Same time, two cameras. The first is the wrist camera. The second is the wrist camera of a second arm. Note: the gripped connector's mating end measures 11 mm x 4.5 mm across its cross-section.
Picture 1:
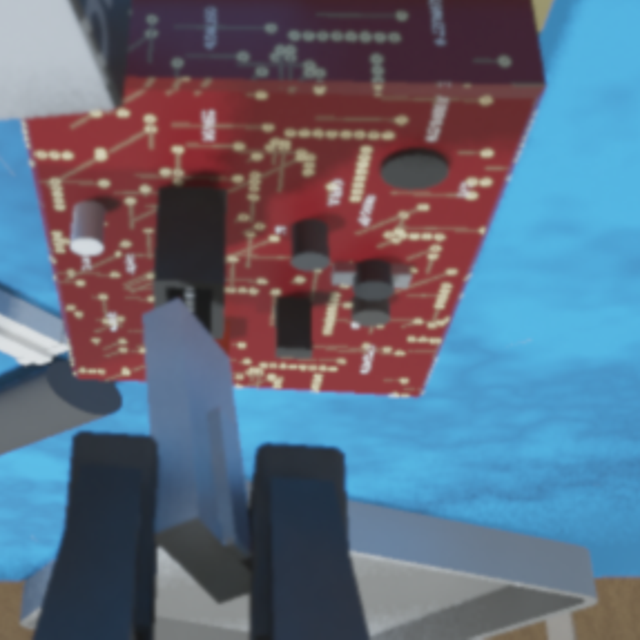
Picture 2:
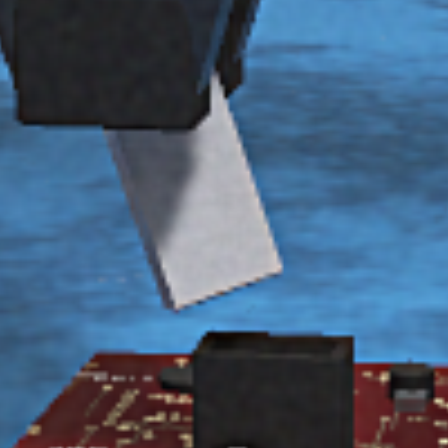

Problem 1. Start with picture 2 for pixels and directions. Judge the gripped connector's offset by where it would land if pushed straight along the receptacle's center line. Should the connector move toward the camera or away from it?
toward

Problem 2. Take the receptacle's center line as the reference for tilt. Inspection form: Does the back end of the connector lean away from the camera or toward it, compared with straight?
The back end leans 9.9° away from the camera.

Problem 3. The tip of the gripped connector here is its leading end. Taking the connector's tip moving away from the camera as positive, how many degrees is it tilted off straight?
-9.9°

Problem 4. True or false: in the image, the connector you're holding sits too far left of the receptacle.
True

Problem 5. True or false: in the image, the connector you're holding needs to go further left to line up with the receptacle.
False

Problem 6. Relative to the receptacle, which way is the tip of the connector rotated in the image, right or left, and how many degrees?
Right, 18.0 degrees

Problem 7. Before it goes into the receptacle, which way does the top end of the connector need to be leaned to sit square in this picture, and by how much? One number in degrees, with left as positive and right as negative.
-18.0°

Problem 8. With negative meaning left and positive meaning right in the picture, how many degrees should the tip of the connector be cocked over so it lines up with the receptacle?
-18.0°
